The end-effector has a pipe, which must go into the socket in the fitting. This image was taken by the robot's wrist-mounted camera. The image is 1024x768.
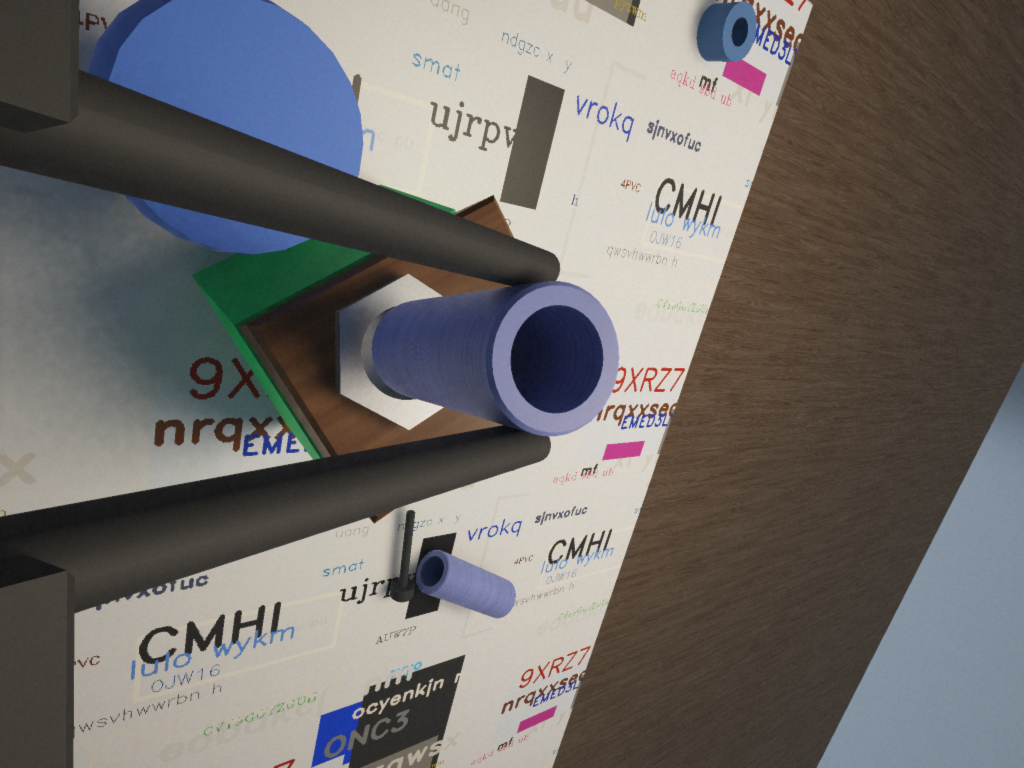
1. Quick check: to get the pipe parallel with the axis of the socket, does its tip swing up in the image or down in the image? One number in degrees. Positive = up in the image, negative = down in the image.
0
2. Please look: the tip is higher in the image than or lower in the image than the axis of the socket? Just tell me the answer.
higher
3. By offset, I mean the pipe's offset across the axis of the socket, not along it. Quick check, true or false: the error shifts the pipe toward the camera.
True
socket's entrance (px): (408, 352)
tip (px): (419, 349)
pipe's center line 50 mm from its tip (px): (495, 354)
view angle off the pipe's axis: 19°
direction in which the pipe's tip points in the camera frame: [-0.46, -0.07, 0.89]
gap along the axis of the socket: 16.8 mm
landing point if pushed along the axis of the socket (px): (402, 348)
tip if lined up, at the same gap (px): (426, 354)
